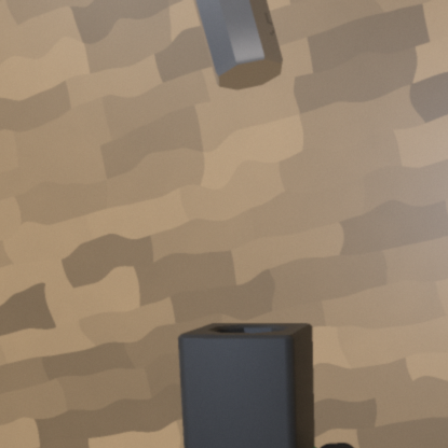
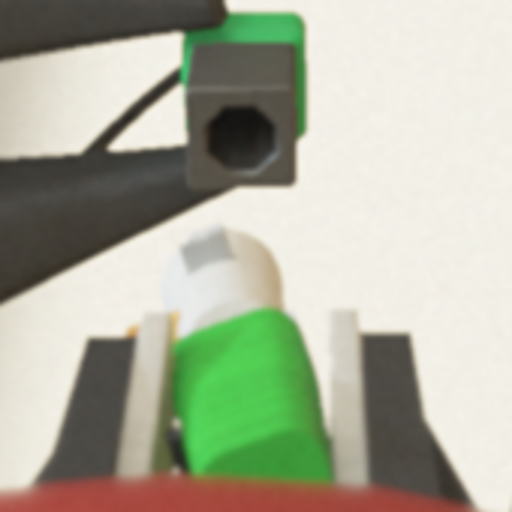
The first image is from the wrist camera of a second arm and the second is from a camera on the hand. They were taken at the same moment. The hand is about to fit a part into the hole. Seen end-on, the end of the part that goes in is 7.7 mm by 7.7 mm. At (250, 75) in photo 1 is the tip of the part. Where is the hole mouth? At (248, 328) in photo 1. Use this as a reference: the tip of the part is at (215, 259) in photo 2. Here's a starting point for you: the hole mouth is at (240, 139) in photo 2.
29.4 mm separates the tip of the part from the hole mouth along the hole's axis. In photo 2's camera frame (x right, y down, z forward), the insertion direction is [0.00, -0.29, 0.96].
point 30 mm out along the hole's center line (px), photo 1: (239, 73)
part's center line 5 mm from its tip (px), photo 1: (238, 31)
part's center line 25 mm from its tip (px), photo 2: (227, 309)
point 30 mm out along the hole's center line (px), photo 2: (232, 246)
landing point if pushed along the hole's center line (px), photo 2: (226, 152)
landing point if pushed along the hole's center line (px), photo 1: (259, 330)
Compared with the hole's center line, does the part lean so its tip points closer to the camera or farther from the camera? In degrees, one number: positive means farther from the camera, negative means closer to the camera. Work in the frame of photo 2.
16
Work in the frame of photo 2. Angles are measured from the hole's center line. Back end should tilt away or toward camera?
away
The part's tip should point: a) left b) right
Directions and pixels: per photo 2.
b
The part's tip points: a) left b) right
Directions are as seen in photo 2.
a
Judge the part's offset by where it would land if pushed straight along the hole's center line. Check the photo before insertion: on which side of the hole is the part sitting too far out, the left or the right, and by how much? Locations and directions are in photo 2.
The left, 1.7 mm
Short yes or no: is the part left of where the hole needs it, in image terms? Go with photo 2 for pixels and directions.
Yes
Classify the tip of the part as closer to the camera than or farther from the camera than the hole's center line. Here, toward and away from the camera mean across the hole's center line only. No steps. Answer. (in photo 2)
farther
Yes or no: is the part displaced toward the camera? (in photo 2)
No
